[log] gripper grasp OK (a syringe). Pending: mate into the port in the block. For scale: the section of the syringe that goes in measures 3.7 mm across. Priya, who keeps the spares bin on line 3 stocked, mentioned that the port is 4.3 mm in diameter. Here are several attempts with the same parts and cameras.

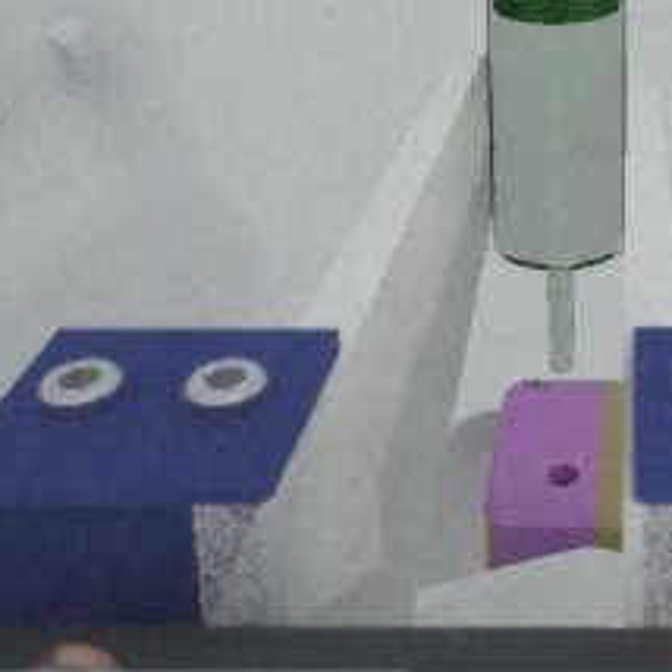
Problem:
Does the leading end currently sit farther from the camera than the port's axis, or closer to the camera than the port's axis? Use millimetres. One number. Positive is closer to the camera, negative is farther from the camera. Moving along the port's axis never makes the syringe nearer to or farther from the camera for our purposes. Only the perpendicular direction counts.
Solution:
-3.9
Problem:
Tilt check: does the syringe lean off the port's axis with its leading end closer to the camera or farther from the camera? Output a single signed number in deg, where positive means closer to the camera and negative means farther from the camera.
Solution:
3
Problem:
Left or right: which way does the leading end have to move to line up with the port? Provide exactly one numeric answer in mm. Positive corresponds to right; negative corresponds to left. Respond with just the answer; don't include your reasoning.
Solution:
0.0
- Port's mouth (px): (562, 475)

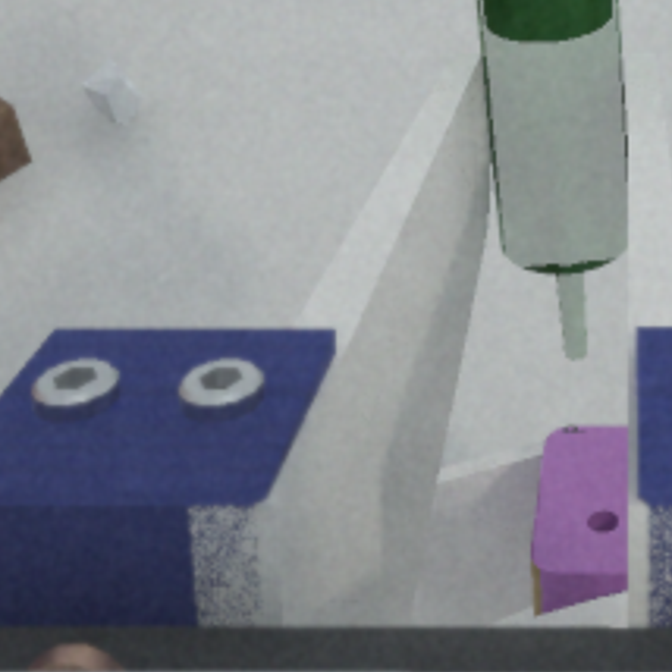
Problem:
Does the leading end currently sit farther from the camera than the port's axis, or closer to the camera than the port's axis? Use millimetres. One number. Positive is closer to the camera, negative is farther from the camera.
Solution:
-1.6
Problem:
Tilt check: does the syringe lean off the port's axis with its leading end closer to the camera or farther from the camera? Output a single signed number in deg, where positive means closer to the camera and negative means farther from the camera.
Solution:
-4
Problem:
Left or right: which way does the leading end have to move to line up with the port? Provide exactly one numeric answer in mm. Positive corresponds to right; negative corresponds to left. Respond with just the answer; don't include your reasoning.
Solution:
2.8
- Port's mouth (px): (603, 521)

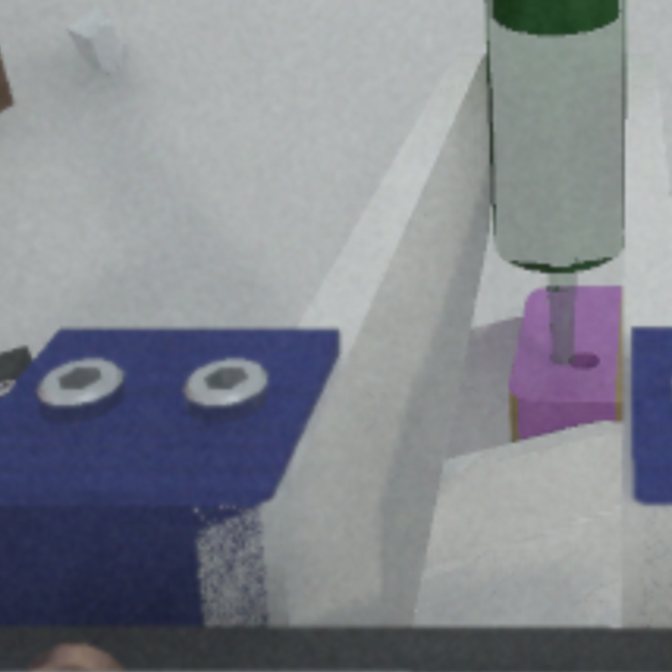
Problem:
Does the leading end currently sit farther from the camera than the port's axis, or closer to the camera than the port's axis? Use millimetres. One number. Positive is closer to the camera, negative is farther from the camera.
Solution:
2.5
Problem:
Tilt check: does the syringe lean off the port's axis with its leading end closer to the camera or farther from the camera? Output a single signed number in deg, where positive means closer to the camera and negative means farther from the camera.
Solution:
-4
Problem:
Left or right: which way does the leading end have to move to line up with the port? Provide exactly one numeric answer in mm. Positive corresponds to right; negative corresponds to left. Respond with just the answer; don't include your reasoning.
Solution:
2.7
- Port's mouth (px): (583, 360)
